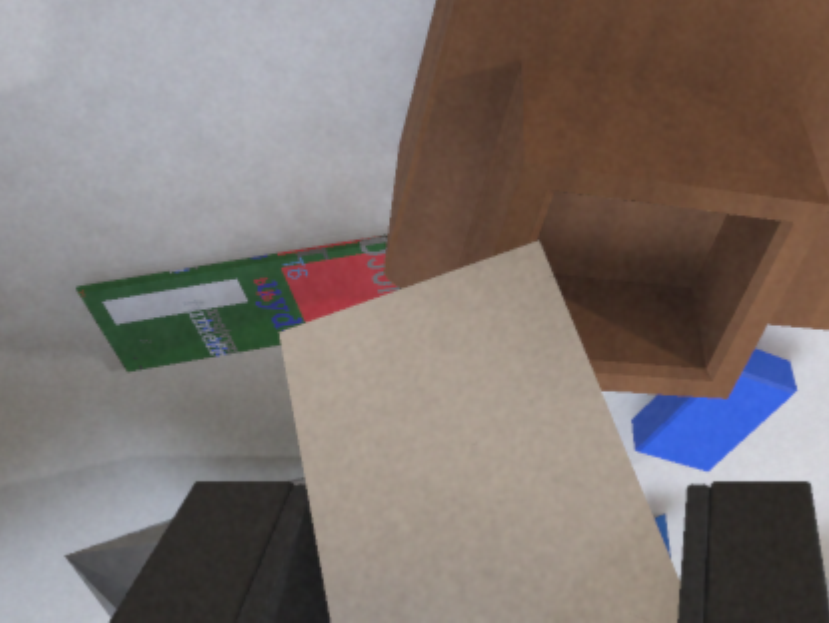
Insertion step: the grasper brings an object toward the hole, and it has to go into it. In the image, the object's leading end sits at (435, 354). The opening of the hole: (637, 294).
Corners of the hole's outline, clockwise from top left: (554, 197), (783, 227), (707, 375), (496, 359)
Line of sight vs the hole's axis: 50°
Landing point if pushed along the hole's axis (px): (440, 270)

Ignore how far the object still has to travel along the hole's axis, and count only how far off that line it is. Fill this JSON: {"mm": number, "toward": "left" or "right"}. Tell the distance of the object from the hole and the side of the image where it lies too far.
{"mm": 20.8, "toward": "left"}

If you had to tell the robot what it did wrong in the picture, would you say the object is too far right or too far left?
I'd say it's too far left.

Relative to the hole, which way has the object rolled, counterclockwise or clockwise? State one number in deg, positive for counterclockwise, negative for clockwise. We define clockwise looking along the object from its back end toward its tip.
21

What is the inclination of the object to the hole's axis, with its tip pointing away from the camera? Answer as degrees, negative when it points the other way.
-5

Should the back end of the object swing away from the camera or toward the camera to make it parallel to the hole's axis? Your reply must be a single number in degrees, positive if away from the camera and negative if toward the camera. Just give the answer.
-5
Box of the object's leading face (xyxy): [278, 240, 559, 462]

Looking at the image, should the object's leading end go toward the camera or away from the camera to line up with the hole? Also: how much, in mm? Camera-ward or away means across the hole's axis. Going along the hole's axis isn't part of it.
Away, 6.6 mm

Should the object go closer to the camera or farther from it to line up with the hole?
Farther
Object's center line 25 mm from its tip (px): (509, 605)

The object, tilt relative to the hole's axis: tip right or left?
Left

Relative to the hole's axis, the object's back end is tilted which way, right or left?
Right
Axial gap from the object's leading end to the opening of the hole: 10.7 mm
